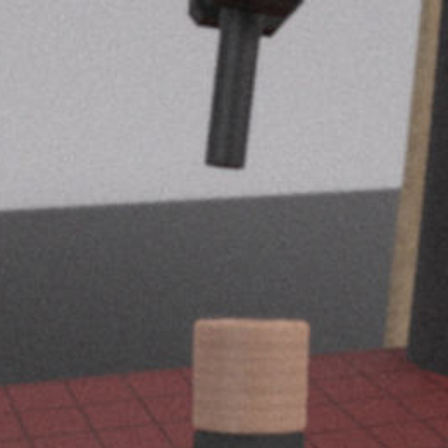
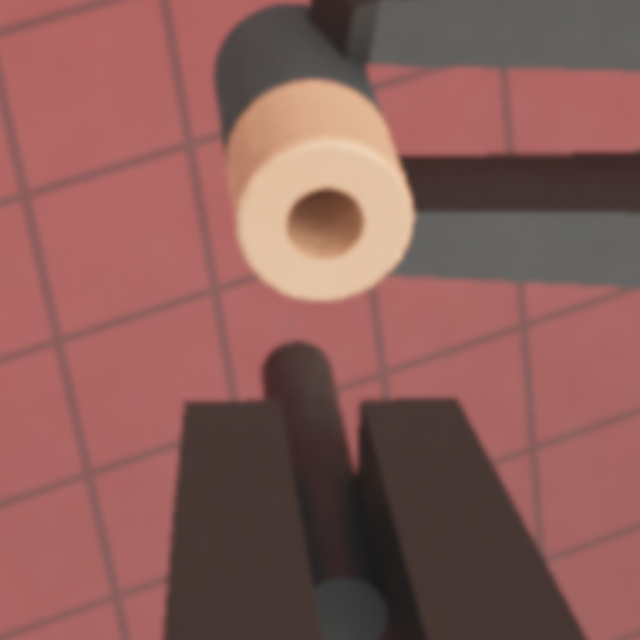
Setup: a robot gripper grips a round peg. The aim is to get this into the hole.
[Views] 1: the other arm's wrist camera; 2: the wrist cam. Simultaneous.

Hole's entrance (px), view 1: (251, 321)
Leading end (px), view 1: (224, 166)
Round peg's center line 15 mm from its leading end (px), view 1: (238, 46)
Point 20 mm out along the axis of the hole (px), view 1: (254, 162)
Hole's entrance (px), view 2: (325, 224)
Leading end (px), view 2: (296, 373)
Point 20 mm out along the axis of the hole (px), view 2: (353, 338)
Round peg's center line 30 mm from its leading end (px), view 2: (331, 561)
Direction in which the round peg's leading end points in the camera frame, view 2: [-0.05, -0.39, 0.92]
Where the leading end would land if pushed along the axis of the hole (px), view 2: (274, 258)
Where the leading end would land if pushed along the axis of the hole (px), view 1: (222, 320)

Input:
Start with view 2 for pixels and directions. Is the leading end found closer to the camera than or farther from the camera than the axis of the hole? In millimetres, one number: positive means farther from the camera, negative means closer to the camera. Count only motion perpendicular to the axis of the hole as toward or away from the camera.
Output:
+2

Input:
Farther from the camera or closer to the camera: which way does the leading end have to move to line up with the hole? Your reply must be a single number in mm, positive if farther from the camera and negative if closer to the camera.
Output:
-2

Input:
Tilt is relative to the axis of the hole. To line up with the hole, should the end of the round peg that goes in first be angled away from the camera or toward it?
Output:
toward

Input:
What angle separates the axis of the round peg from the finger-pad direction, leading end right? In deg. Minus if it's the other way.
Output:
0.0
